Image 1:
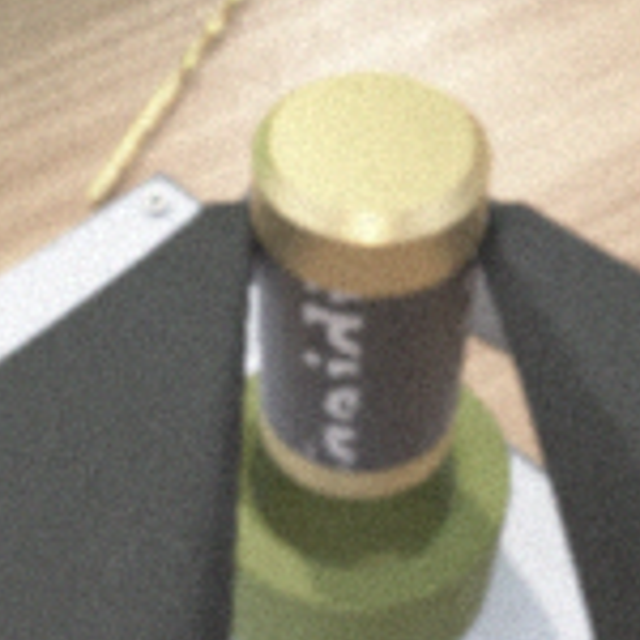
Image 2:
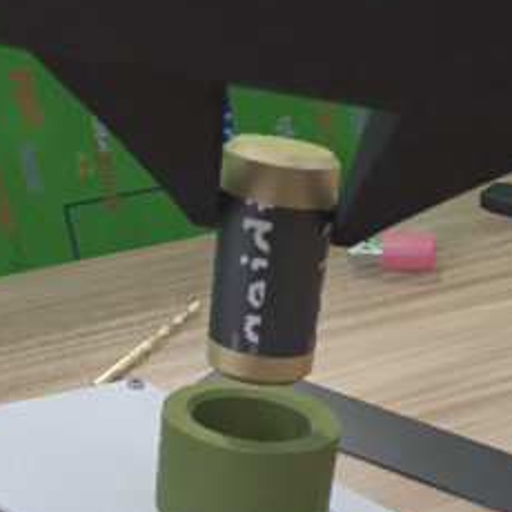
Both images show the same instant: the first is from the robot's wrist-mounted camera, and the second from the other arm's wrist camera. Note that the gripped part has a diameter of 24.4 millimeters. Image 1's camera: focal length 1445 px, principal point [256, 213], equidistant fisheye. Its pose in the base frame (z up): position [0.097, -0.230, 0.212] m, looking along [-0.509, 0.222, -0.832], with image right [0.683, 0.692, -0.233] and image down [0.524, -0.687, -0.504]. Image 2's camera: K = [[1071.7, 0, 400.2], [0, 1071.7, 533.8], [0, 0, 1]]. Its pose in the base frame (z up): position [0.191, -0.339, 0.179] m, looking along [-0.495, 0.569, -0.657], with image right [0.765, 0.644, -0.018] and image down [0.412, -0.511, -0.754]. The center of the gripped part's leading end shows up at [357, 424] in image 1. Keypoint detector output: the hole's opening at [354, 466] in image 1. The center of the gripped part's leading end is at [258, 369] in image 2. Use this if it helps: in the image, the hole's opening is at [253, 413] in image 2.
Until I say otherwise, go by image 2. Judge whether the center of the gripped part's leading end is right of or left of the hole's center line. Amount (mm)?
right, 0.1 mm
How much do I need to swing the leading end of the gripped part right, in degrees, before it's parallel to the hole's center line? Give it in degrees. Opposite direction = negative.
0
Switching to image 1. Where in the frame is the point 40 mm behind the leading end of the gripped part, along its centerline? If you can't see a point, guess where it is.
[369, 204]
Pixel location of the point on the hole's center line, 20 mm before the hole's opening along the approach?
[359, 377]
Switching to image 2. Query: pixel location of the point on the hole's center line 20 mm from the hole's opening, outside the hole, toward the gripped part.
[262, 332]
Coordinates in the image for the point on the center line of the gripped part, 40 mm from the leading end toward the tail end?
[278, 192]
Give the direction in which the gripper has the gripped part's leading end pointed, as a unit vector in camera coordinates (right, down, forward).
[-0.17, 0.87, 0.46]
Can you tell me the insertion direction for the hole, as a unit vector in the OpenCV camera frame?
[-0.17, 0.87, 0.46]
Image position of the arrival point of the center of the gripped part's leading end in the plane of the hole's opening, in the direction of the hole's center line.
[253, 415]
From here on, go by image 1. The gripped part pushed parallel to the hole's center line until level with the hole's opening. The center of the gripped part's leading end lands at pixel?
[354, 473]
